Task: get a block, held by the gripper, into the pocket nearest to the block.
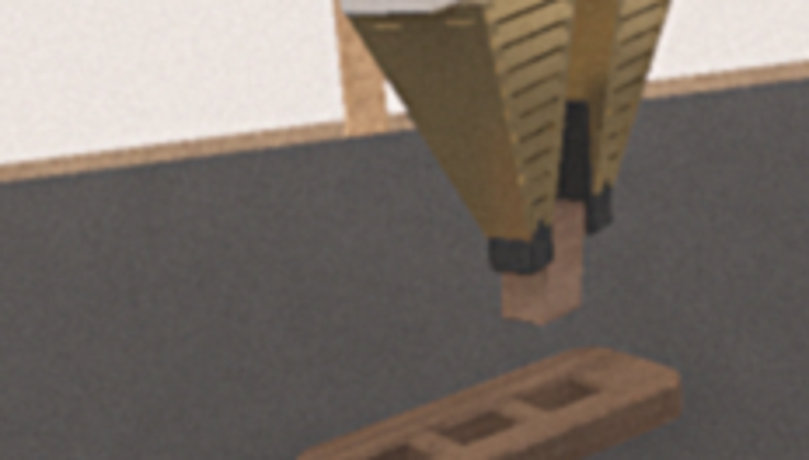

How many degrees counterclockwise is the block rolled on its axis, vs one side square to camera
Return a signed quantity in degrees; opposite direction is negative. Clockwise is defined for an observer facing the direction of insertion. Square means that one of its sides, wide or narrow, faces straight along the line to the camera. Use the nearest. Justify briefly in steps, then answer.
Across its leading end, its midline runs from [522, 310] to [560, 316]
Square to the camera, that would run from [519, 312] to [562, 314]
So it's rolled about 28° clockwise
=> -28
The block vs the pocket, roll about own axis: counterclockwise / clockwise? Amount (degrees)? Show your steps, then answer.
Across its leading end, its midline runs from [522, 310] to [560, 316]
Matched to the pocket, that would run from [526, 308] to [555, 318]
So it's rolled about 19° counterclockwise
=> counterclockwise, 19 deg
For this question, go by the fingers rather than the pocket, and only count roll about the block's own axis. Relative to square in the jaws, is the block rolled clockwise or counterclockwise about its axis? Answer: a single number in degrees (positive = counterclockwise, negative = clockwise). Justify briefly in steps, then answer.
Across its leading end, its midline runs from [522, 310] to [560, 316]
Square in the fingers, that would run from [522, 310] to [560, 316]
So it's rolled about 0°
=> 0
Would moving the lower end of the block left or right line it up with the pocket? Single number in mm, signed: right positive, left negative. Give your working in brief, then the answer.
Leading end at [540, 313], pocket at [560, 391]
Gap along the axis ≈ 16.0 mm
Pushed straight in, it lands at [545, 387]
Its miss has a component of 15.4 px left
Scale that way ≈ 5.06 px/mm
Offset = 15.4 / 5.06 = 3.0 mm
=> 3.0
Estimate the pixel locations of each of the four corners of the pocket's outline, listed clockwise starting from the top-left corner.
[514, 396], [571, 374], [606, 387], [549, 409]
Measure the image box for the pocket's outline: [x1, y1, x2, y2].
[514, 374, 606, 409]
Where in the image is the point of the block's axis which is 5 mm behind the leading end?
[541, 289]
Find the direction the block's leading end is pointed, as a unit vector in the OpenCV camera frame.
[0.02, 0.94, 0.33]
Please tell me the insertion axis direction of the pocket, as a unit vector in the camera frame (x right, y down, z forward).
[0.12, 0.93, 0.36]
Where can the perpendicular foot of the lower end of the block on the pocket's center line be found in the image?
[556, 316]
